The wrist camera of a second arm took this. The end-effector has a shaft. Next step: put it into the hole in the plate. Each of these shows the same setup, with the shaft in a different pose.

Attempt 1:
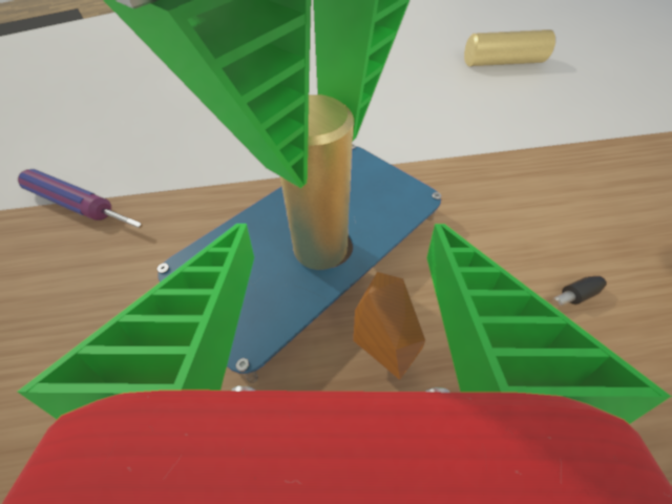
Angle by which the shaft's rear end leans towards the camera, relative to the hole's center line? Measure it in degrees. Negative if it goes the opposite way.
+1

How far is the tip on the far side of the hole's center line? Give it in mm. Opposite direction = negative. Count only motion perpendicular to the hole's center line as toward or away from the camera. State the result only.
-2.5
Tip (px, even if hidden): (320, 249)
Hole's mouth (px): (326, 245)
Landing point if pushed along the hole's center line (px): (320, 249)

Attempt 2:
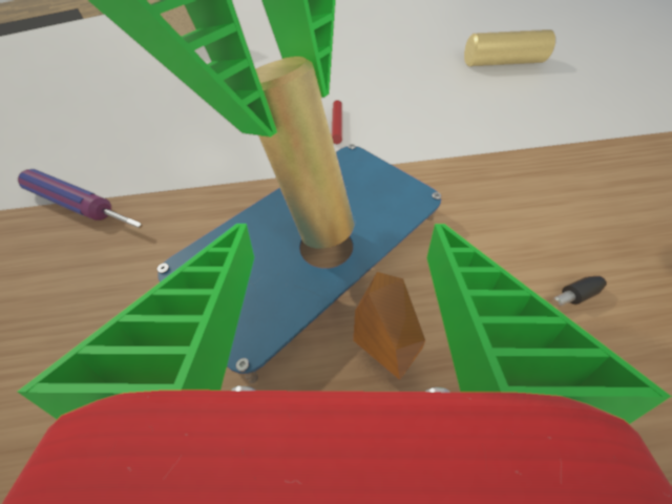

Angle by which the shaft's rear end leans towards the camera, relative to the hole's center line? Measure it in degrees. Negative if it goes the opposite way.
-10

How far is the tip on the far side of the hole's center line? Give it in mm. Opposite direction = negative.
+1.9
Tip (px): (328, 231)
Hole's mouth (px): (326, 245)
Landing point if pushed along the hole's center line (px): (328, 242)

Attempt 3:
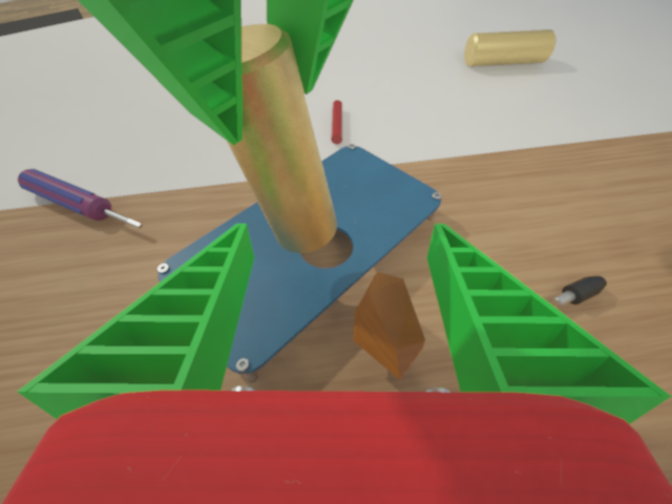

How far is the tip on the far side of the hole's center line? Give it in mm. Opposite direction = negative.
-10.4
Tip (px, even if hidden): (307, 230)
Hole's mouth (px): (326, 245)
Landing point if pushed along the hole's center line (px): (311, 262)

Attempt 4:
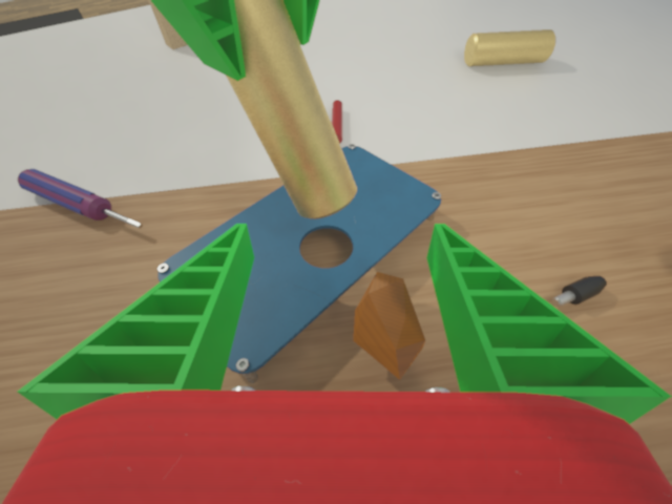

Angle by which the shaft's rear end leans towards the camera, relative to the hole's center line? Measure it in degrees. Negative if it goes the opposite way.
-19

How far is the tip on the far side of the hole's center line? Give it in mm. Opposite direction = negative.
-2.8
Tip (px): (328, 203)
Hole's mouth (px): (326, 245)
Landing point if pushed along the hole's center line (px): (331, 249)

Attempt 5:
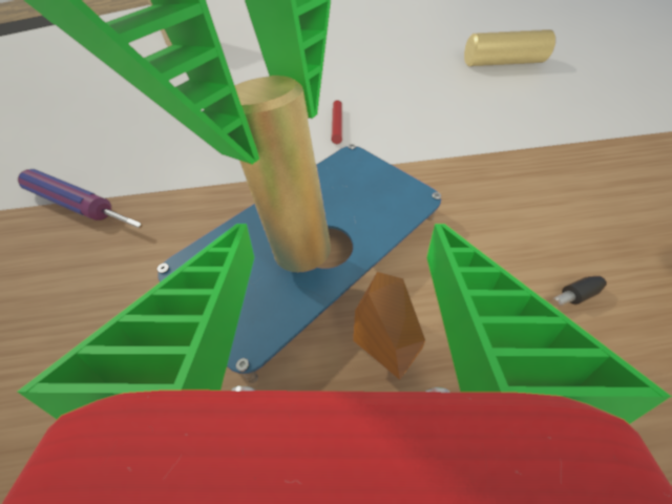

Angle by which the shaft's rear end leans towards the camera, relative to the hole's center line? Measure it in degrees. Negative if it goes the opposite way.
-8

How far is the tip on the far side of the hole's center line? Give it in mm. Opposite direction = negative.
-9.5
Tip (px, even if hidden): (303, 253)
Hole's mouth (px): (326, 245)
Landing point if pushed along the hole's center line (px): (304, 262)

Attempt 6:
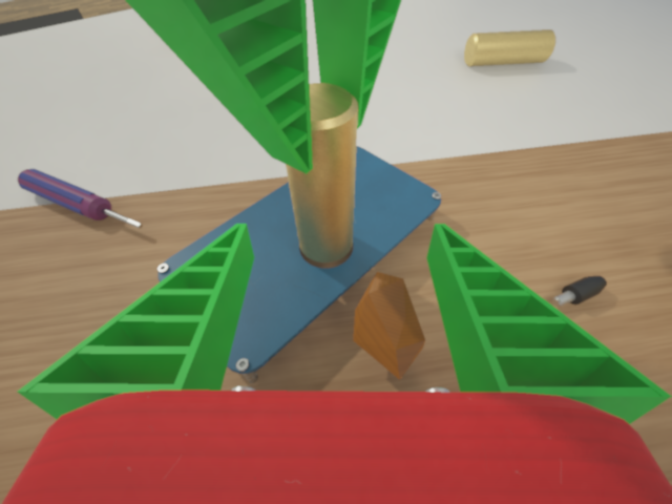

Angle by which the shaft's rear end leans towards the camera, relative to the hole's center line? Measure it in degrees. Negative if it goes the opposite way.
0

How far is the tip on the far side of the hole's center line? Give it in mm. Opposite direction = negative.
0.0
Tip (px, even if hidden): (326, 242)
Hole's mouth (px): (326, 245)
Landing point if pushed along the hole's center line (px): (326, 245)
